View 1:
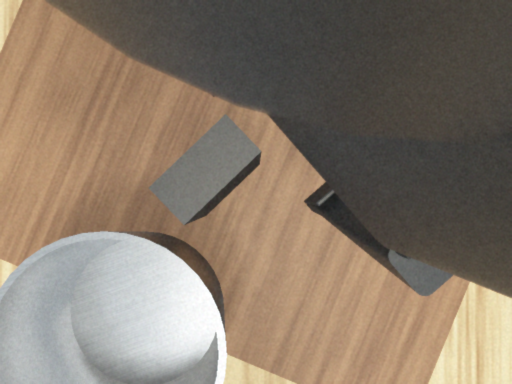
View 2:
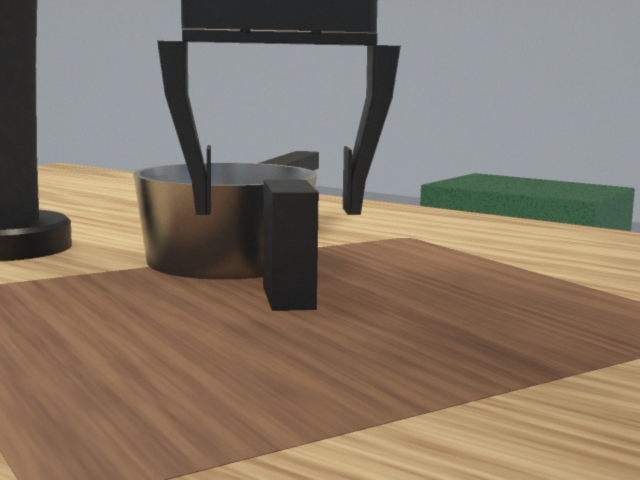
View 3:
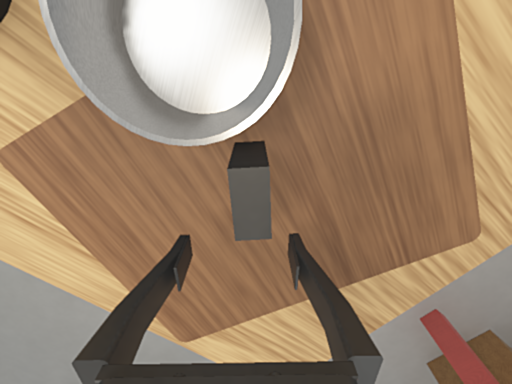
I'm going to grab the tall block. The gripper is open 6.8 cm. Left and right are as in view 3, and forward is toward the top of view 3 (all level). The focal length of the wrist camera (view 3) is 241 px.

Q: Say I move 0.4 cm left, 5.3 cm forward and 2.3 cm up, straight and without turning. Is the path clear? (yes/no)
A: yes
